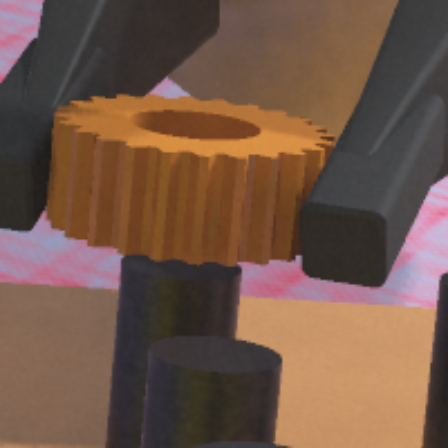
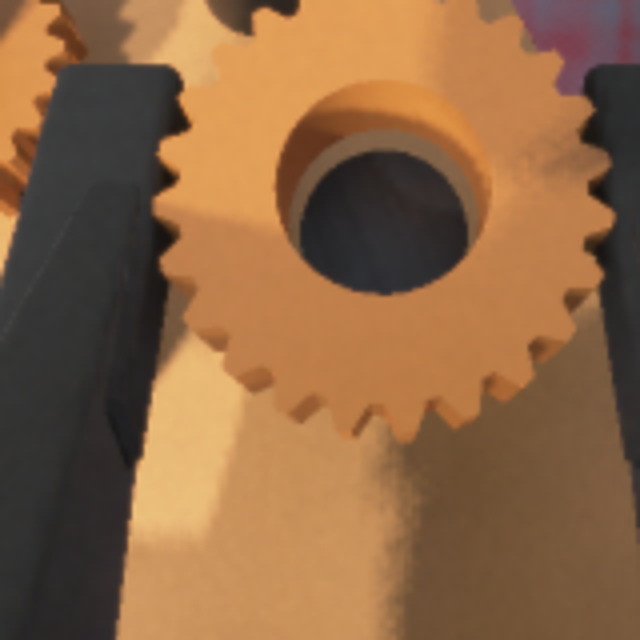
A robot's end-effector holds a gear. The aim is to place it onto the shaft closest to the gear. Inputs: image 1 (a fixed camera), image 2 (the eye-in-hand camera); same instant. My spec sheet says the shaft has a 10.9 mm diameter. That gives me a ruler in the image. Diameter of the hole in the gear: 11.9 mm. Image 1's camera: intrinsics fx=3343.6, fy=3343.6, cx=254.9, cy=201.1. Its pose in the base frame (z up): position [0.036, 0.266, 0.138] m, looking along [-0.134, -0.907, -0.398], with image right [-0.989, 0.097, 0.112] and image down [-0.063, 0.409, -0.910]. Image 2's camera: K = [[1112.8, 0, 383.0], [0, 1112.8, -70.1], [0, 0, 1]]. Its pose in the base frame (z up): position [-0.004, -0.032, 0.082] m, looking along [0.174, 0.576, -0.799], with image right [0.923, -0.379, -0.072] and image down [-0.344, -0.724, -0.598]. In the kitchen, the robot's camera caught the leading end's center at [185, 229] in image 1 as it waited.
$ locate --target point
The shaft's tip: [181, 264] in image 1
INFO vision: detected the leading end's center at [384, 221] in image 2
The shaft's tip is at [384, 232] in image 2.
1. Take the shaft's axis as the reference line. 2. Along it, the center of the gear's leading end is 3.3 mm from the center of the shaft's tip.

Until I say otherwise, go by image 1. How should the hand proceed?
It's lined up and straight, so push it straight on.
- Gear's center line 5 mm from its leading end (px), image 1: [190, 175]
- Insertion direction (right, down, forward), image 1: [-0.09, 0.97, 0.22]
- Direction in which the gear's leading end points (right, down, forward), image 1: [-0.10, 0.97, 0.23]
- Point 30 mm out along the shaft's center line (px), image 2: [384, 78]
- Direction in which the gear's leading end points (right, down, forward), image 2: [0.01, 0.46, 0.89]
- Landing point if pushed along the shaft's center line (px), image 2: [384, 232]
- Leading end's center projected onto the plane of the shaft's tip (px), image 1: [182, 264]
